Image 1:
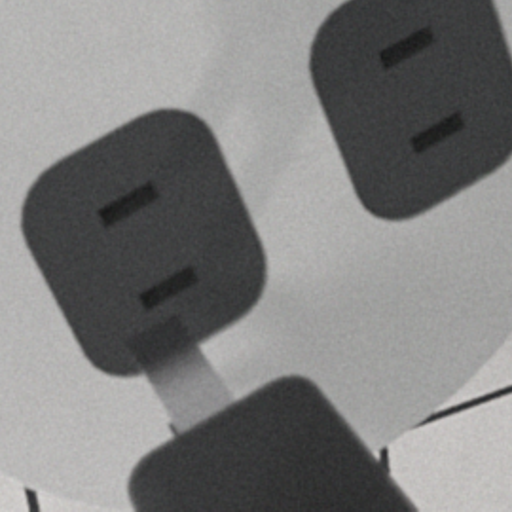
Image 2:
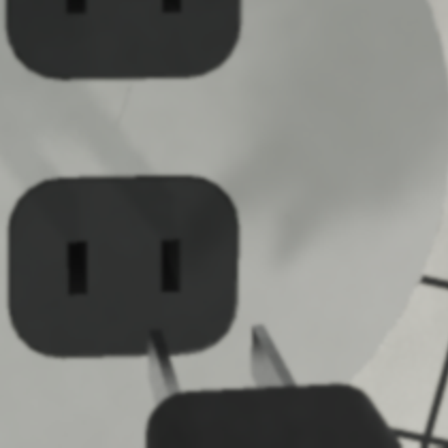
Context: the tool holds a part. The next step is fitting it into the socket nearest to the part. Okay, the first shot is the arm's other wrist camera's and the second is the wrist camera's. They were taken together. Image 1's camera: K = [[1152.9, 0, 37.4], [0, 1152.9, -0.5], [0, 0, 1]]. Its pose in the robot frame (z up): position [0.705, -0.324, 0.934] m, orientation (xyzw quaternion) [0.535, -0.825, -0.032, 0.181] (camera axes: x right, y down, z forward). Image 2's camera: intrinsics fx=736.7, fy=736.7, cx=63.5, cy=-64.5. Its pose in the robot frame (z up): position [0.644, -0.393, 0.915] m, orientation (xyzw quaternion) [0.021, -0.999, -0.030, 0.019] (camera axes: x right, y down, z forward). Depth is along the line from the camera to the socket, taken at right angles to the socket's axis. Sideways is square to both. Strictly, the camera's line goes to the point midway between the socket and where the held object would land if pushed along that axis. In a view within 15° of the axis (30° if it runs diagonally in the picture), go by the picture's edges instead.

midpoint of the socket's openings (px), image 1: [149, 246]
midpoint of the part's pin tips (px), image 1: [172, 372]
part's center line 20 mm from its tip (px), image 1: [249, 494]
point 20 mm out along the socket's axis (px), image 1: [219, 334]
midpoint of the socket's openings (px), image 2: [124, 267]
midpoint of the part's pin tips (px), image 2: [205, 349]
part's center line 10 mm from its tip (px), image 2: [228, 408]
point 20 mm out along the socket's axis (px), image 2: [145, 360]
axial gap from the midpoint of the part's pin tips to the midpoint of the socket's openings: 11 mm
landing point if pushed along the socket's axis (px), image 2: [187, 301]
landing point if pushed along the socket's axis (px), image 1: [140, 324]
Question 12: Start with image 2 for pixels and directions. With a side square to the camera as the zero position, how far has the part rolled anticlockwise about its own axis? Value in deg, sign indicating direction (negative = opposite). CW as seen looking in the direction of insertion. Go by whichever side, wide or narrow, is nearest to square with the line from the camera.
-21.4
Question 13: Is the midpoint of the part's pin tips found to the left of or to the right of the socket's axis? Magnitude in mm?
right, 7 mm
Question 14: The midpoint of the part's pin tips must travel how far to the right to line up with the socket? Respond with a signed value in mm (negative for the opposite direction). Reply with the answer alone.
-7
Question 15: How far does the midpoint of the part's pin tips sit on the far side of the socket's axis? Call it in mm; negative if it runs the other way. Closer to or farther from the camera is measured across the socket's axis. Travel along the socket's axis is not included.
7
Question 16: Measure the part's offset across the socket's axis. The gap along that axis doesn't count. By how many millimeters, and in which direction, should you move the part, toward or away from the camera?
7 mm toward the camera
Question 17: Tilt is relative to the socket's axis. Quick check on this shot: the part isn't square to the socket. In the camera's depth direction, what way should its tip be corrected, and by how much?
Away from the camera, 1.6°
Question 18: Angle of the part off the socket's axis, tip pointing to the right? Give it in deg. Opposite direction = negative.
-1.2
